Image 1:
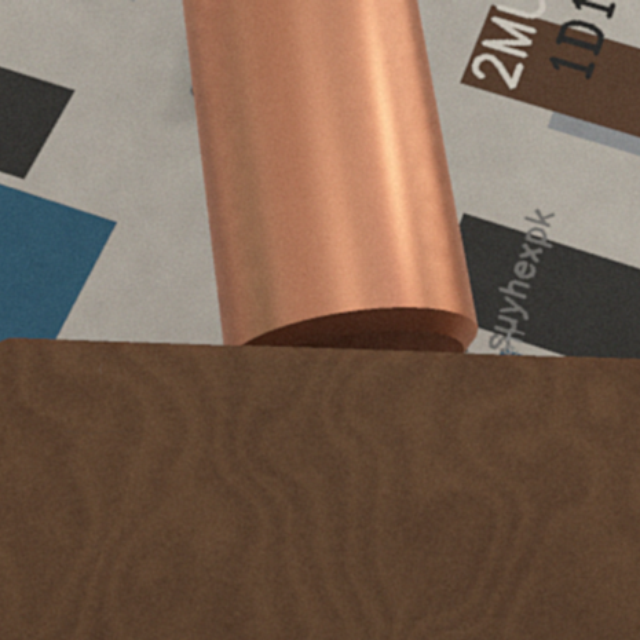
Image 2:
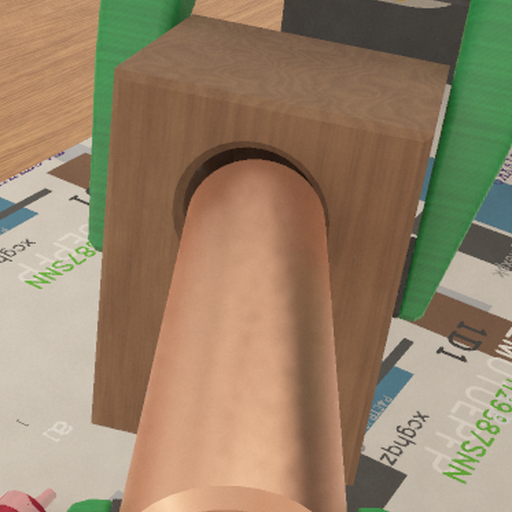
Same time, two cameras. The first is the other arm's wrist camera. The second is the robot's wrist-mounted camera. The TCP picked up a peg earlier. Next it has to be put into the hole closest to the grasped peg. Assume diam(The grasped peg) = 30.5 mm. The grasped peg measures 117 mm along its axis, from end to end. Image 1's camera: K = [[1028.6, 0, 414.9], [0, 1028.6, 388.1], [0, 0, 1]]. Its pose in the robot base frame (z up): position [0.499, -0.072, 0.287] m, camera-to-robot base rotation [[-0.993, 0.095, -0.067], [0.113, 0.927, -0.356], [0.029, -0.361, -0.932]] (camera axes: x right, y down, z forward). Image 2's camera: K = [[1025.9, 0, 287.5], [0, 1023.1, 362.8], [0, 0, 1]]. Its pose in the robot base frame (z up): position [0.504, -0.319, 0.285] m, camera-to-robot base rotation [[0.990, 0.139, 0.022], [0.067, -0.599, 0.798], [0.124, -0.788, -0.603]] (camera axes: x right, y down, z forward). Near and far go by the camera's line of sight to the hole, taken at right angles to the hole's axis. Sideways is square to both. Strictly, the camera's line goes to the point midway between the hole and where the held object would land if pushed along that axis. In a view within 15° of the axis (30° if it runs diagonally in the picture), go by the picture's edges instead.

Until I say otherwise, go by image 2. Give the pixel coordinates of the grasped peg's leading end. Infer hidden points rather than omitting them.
x=256, y=222
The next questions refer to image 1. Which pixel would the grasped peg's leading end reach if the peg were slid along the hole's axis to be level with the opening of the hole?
x=354, y=406
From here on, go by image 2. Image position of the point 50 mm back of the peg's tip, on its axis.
x=248, y=331
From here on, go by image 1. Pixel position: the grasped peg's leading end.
x=355, y=367
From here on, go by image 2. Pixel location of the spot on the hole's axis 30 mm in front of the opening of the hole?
x=217, y=272
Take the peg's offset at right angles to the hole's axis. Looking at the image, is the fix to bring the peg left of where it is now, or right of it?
The fix is to bring it left.
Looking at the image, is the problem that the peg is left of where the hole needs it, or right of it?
It's right of it.
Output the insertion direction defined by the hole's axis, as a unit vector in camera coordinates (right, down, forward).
[0.19, -0.48, 0.86]
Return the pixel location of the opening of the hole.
x=249, y=219
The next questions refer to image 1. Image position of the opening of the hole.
x=373, y=410
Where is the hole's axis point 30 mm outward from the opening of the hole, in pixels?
x=382, y=182
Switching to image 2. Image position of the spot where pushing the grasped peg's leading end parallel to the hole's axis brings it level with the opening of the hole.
x=260, y=214
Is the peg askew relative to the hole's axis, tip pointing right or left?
left
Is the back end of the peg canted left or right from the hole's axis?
right
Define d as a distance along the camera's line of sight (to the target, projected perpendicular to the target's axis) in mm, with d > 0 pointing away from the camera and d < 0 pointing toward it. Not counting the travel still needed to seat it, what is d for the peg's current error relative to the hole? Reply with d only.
-2
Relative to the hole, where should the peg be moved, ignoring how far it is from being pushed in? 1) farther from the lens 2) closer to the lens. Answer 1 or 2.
1
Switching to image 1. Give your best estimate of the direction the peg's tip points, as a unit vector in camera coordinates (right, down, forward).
[0.16, 0.96, -0.24]
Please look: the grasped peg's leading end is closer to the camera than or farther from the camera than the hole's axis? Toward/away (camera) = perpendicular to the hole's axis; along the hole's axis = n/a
closer
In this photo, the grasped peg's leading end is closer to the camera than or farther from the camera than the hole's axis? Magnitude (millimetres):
closer, 2 mm
